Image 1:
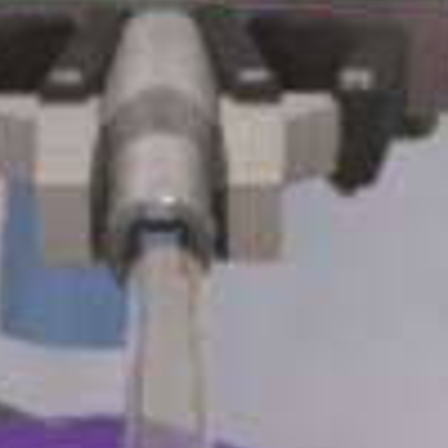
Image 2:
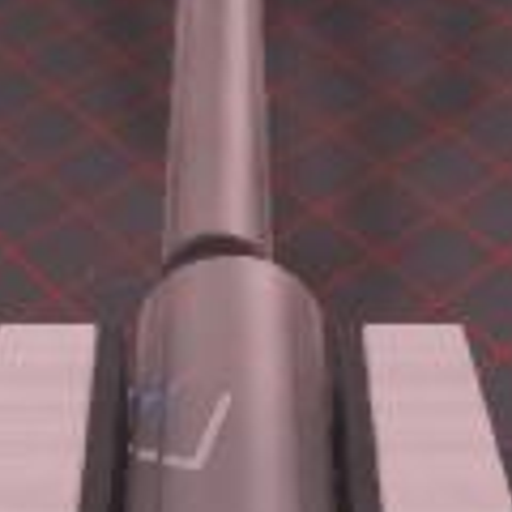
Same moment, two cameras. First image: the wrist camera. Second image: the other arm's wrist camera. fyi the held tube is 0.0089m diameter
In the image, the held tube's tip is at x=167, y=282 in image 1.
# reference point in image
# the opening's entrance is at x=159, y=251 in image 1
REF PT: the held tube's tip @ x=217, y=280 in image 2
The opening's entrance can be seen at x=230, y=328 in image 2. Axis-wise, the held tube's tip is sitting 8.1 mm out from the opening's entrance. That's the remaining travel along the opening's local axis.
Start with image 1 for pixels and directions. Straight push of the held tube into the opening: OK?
No. Move the held tube 1.0 mm left and 1.3 mm towards the camera. Then guide it straight in.

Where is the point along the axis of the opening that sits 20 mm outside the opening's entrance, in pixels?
x=158, y=303

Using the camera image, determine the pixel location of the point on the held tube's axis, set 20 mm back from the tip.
x=167, y=342

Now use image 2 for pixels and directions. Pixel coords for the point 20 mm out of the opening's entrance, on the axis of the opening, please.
x=230, y=186

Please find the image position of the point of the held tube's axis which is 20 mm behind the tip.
x=218, y=154

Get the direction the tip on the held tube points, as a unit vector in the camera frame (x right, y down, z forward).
[0.00, 0.56, -0.83]

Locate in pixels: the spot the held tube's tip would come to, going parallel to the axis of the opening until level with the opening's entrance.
x=216, y=342

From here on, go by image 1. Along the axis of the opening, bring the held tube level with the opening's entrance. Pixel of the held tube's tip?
x=167, y=262
